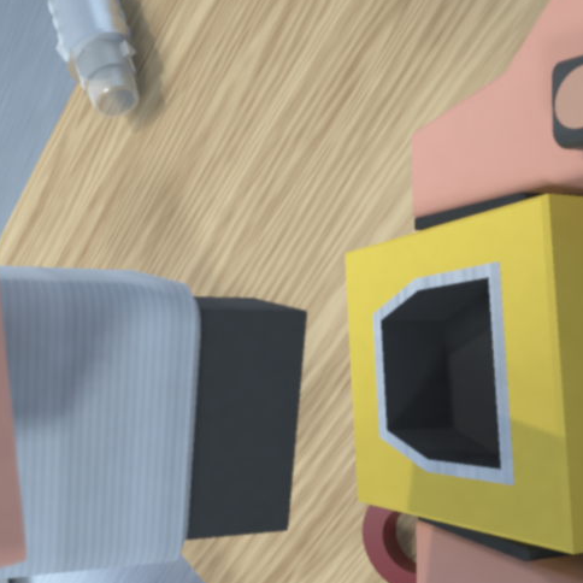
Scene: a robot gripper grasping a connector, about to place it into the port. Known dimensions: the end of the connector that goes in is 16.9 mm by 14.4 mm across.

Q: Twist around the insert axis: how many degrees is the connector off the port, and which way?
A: 13°, clockwise

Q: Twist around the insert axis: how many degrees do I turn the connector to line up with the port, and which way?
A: 13°, counterclockwise

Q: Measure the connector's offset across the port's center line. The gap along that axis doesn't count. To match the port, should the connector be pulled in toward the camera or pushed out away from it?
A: Pushed out

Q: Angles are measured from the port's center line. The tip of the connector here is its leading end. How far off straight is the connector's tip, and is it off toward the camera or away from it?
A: 3°, toward the camera

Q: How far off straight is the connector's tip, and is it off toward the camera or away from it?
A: 3°, toward the camera

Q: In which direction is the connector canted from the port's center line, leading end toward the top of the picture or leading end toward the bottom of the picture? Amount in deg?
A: Down, 1°

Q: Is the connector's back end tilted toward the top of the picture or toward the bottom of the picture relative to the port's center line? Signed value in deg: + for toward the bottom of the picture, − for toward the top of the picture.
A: -1
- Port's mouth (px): (434, 373)
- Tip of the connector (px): (256, 399)
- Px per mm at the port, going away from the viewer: 7.6
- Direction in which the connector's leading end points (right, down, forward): [0.95, 0.00, 0.30]
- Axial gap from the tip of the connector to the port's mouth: 21.5 mm
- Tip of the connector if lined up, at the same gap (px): (241, 381)
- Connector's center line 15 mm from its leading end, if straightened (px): (83, 407)
